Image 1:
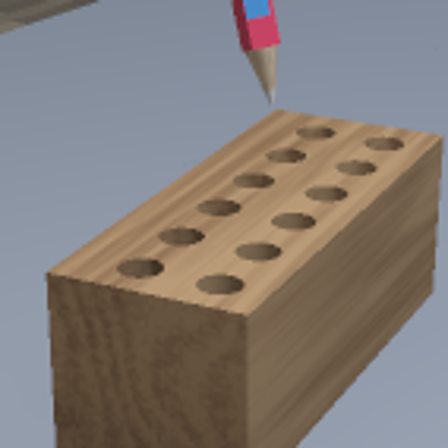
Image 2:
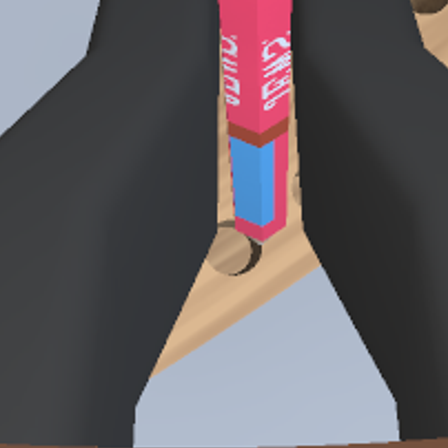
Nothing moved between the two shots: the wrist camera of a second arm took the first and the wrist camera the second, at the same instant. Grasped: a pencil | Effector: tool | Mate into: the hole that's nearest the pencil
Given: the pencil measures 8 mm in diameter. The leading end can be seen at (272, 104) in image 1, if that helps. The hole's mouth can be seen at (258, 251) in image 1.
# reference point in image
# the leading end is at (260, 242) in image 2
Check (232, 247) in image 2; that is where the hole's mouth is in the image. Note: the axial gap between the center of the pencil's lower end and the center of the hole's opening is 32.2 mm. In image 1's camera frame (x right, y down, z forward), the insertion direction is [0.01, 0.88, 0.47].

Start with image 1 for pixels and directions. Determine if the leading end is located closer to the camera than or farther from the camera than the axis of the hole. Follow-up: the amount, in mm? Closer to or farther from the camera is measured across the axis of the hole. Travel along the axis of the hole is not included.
farther, 1.6 mm
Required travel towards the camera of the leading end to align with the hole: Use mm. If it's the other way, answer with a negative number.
1.6
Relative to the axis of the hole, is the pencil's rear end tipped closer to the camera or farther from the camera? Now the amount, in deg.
farther, 14°
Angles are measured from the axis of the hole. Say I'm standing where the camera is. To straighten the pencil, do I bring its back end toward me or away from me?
Toward
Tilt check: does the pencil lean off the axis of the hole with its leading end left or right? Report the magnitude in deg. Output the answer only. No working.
right, 12°
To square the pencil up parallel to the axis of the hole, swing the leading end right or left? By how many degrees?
left, 12°
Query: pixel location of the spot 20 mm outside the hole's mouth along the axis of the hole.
(259, 163)
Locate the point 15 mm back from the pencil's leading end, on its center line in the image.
(257, 31)
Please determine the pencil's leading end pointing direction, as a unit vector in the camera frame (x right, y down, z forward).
[0.21, 0.95, 0.23]
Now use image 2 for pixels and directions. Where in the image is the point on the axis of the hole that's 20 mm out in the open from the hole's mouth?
(237, 245)
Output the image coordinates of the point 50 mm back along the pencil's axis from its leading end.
(256, 95)
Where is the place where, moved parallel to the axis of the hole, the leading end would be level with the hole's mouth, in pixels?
(250, 247)
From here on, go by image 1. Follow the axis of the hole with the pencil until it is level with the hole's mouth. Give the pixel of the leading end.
(270, 248)
